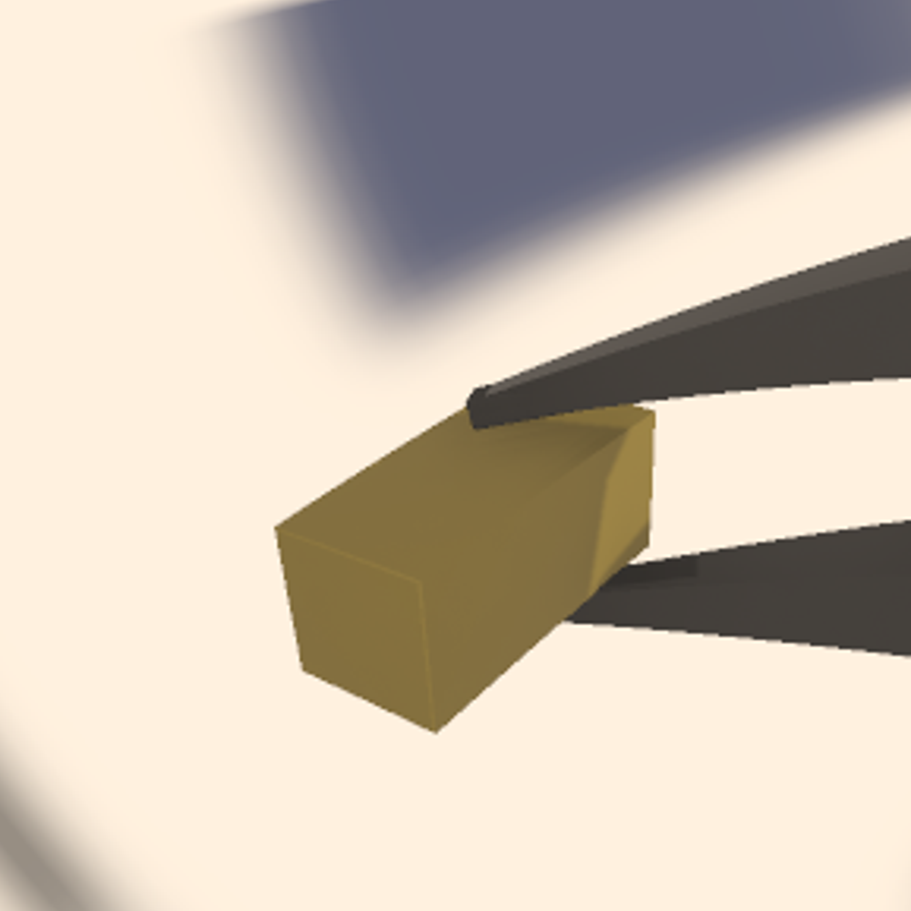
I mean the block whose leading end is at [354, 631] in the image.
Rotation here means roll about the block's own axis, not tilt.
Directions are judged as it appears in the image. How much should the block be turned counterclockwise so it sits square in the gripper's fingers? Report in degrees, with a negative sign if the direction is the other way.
+16
